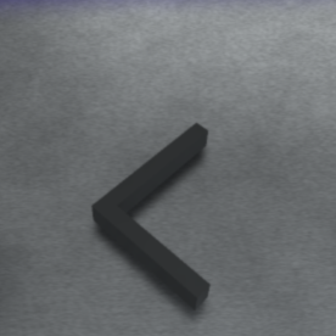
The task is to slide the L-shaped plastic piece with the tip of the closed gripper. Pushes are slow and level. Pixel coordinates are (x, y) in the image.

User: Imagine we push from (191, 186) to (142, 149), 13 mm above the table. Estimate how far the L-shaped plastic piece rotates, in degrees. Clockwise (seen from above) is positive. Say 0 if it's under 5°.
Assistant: -18
